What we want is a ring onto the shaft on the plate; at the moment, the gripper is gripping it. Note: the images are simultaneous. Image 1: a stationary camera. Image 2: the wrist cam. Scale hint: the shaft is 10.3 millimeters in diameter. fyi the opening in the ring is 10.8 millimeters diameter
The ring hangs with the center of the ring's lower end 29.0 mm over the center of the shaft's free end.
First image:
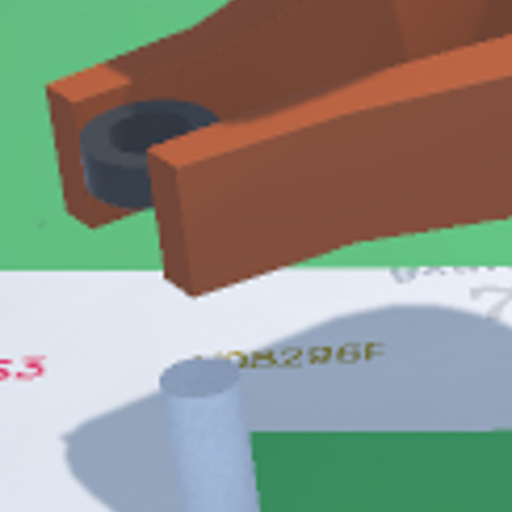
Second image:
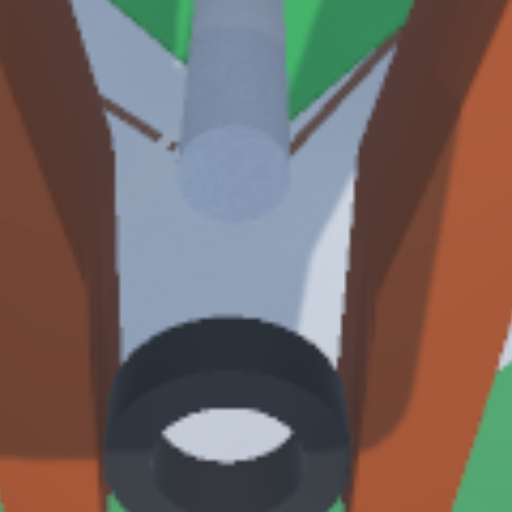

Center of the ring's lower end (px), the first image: [156, 176]
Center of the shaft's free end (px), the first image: [199, 377]
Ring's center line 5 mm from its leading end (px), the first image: [151, 139]
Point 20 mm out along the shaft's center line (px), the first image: [179, 237]
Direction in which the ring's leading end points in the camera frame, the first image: [0.03, 0.81, 0.59]
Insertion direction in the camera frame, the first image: [0.05, 0.82, 0.57]
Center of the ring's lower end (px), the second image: [227, 408]
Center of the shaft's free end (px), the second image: [234, 175]
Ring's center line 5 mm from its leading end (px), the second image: [227, 456]
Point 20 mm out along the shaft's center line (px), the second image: [229, 312]
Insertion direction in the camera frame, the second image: [0.00, -0.64, 0.77]
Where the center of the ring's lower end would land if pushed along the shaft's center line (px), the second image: [233, 192]
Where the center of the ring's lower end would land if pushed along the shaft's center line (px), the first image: [188, 382]
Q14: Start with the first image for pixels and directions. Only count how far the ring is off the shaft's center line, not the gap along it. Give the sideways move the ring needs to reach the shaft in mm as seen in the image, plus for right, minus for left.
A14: +2 mm
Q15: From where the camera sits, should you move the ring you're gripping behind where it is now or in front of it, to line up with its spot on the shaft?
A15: Behind
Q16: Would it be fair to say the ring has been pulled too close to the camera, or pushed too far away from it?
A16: pulled
